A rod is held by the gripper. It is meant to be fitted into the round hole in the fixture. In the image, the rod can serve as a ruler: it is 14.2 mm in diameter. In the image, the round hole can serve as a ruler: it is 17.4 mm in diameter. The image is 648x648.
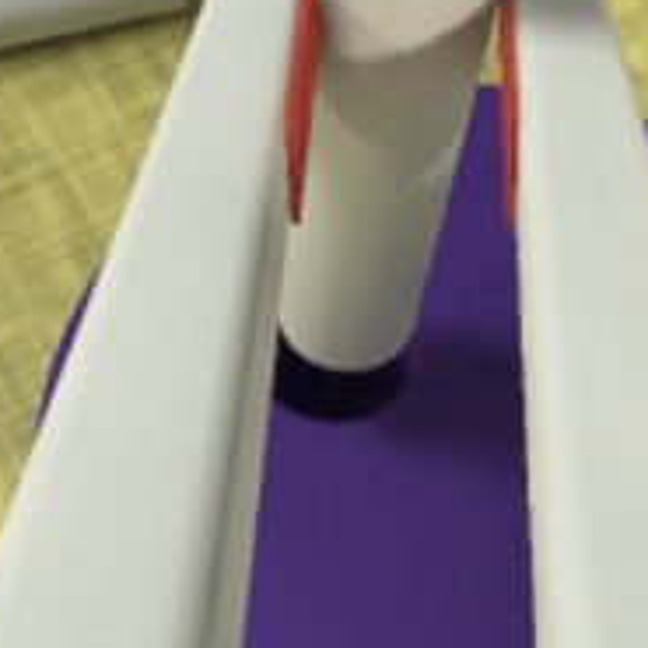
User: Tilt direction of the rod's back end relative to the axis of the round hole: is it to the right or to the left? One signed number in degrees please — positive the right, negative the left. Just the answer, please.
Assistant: +8.2
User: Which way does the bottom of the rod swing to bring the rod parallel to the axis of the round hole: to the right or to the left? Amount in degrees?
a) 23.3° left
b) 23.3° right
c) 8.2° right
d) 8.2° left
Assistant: c
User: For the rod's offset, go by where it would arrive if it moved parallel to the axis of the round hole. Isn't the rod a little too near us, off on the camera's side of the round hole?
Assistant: Yes
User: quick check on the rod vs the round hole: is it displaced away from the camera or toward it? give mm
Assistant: toward the camera, 3.0 mm
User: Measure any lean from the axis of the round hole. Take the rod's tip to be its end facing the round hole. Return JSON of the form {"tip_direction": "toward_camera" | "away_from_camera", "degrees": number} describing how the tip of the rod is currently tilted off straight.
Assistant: {"tip_direction": "away_from_camera", "degrees": 1.7}
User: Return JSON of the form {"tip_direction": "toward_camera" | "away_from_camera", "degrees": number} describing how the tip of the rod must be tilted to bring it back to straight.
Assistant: {"tip_direction": "toward_camera", "degrees": 1.7}
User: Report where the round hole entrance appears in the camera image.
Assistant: (338, 346)
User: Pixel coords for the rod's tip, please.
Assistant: (346, 308)
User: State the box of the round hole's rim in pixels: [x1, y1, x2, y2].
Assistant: [258, 277, 418, 418]
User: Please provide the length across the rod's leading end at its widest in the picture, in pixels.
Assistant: 138 px
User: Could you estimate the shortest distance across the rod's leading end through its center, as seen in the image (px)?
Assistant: 119 px
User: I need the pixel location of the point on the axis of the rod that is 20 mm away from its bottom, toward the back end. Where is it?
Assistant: (369, 199)
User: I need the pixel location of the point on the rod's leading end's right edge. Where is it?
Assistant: (415, 307)
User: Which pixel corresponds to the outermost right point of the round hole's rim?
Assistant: (418, 338)
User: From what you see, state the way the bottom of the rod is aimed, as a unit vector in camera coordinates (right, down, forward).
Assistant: [-0.16, 0.63, 0.76]
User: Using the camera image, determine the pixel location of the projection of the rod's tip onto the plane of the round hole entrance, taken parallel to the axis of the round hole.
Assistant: (351, 369)
